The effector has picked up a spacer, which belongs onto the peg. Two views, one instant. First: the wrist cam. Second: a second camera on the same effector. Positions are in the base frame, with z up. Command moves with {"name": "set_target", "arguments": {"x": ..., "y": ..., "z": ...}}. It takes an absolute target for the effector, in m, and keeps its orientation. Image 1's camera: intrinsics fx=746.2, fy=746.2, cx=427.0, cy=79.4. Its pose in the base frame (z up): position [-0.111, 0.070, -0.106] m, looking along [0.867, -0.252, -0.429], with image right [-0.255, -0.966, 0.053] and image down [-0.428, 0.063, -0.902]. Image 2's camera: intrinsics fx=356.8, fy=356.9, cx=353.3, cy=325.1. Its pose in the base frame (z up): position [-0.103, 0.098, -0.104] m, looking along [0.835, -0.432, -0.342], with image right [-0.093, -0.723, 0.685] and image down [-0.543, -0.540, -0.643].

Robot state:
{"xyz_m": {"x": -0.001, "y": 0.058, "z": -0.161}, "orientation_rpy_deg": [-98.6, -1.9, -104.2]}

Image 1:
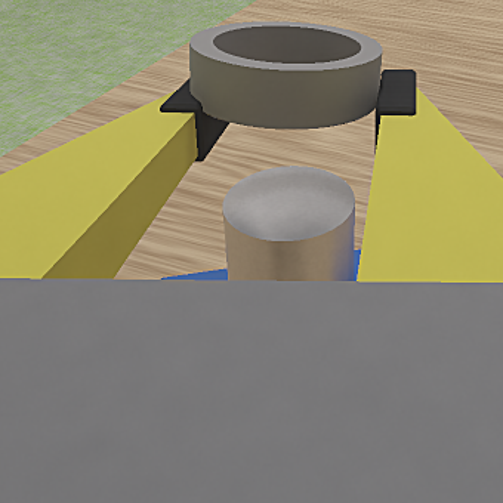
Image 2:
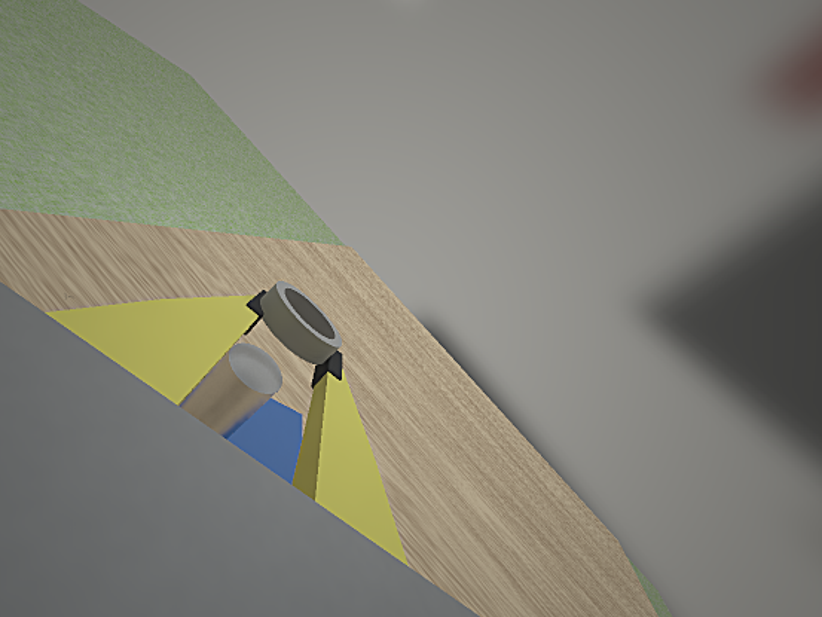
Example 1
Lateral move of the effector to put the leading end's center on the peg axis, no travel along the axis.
{"name": "set_target", "arguments": {"x": -0.001, "y": 0.058, "z": -0.161}}
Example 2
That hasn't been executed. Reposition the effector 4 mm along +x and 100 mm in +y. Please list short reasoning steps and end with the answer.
Now at {"x": -0.001, "y": 0.058, "z": -0.161}
Move by {"x": 0.004, "y": 0.100, "z": 0.000}
x: -0.001 + 0.004 = 0.003
y: 0.058 + 0.100 = 0.158
z: -0.161 + 0.000 = -0.161
Answer: {"name": "set_target", "arguments": {"x": 0.003, "y": 0.158, "z": -0.161}}
